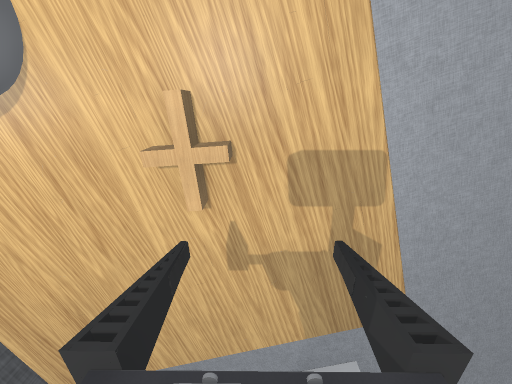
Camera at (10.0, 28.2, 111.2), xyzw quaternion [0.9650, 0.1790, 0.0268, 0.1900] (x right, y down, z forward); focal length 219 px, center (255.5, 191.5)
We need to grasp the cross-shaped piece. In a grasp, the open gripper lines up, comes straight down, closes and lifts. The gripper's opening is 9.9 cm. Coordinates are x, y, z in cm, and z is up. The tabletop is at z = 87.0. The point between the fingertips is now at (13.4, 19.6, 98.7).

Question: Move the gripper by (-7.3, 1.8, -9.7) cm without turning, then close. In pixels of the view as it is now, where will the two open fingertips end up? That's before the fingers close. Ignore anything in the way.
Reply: (153, 156) and (249, 154)

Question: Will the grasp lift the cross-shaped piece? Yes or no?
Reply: No
